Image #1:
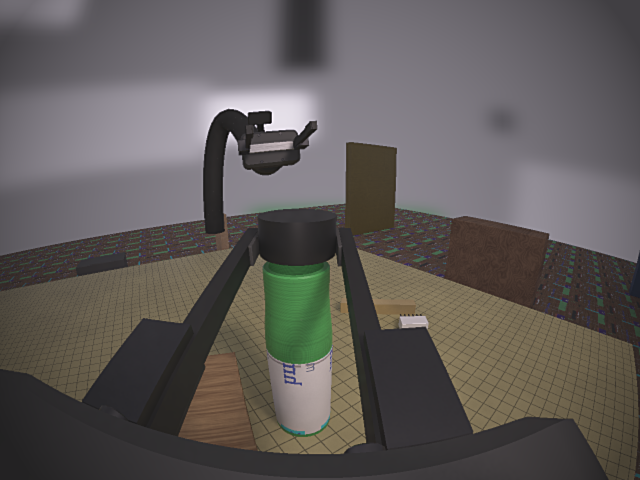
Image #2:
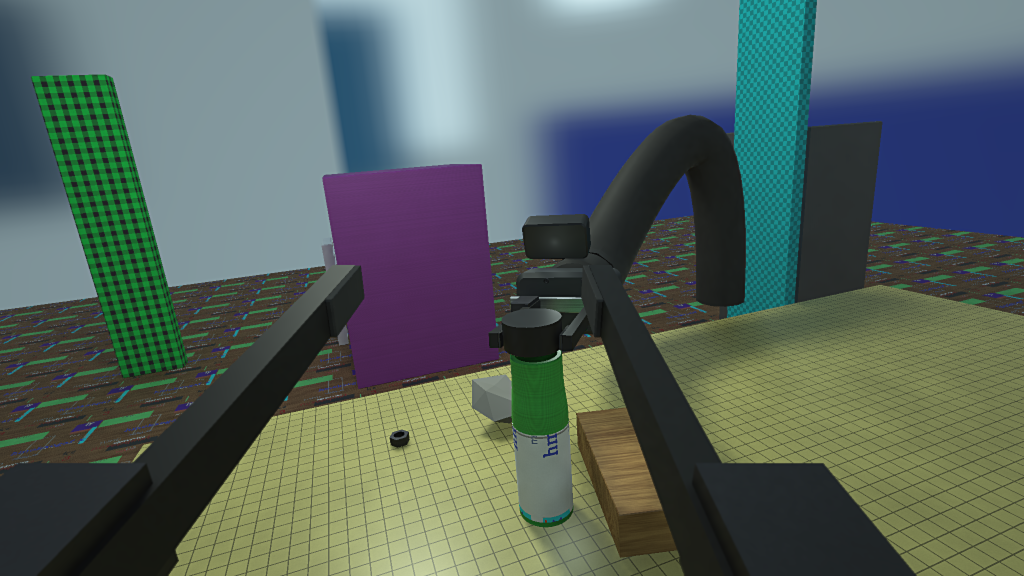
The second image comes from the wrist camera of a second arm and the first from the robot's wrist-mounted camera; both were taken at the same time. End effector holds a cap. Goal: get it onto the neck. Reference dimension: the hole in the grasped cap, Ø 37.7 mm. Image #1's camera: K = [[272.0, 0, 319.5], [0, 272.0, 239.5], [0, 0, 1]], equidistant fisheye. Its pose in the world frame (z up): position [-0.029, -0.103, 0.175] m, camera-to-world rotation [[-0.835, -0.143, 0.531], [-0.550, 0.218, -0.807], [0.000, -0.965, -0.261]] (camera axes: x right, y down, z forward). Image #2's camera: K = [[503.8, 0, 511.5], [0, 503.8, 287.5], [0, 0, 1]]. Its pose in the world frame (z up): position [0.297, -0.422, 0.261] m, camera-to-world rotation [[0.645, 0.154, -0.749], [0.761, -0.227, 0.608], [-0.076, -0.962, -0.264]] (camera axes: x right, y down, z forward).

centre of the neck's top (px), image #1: (296, 264)
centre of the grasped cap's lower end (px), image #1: (297, 252)
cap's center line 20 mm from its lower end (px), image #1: (297, 215)
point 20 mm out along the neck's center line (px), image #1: (295, 227)
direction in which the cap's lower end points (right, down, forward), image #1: [-0.01, 0.96, 0.27]
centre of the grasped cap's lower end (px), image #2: (533, 345)
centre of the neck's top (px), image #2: (535, 353)
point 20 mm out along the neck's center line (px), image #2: (533, 326)
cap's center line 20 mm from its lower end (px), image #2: (531, 317)
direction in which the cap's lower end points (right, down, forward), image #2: [0.08, 0.96, 0.26]
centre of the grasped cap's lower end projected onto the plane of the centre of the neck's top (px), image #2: (534, 354)
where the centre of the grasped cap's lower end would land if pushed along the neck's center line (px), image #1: (297, 263)
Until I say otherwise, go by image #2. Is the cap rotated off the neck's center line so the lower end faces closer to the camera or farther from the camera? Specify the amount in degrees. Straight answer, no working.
0 deg
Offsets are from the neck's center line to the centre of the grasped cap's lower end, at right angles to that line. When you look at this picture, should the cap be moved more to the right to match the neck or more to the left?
right
